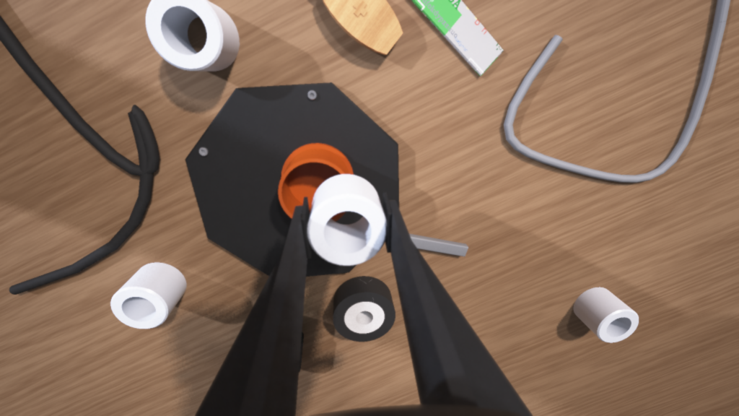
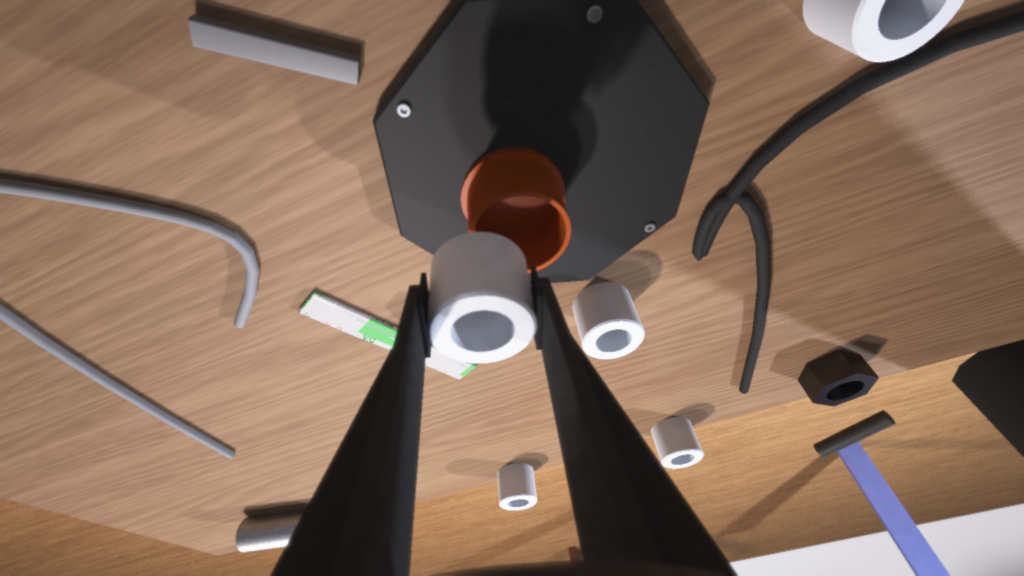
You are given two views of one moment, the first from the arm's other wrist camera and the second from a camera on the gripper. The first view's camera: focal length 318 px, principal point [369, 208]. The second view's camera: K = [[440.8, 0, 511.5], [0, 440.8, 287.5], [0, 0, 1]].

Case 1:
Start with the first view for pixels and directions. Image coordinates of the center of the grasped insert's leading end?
[346, 206]

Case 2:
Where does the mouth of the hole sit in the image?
[315, 194]

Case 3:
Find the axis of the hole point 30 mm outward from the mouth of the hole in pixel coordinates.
[310, 222]

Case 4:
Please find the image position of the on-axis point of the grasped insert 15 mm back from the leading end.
[347, 222]

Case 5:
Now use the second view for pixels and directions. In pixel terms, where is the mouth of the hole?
[519, 236]

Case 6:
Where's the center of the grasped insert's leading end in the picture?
[478, 270]

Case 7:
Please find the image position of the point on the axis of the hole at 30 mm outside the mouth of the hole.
[531, 304]

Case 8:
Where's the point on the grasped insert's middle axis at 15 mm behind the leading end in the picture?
[481, 307]

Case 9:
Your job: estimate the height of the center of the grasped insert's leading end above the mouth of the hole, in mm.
15.5

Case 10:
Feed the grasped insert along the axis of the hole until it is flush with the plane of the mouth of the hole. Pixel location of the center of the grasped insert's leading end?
[477, 237]

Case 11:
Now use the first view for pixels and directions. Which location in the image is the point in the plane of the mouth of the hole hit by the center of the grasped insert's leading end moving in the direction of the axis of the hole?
[345, 193]

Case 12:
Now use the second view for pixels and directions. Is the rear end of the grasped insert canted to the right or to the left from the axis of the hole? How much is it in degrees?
0°

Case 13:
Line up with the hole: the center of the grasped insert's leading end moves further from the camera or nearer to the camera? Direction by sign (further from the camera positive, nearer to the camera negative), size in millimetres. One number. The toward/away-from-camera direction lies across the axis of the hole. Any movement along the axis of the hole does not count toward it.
1.6

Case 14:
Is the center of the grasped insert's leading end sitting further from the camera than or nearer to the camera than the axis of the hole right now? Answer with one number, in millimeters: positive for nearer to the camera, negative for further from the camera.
1.6

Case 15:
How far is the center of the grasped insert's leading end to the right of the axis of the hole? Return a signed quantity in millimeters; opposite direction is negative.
-13.5

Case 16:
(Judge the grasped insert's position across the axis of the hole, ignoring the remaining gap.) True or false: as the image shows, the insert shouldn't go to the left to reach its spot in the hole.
True

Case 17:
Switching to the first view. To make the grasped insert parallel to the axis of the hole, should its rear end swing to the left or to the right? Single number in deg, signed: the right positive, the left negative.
0
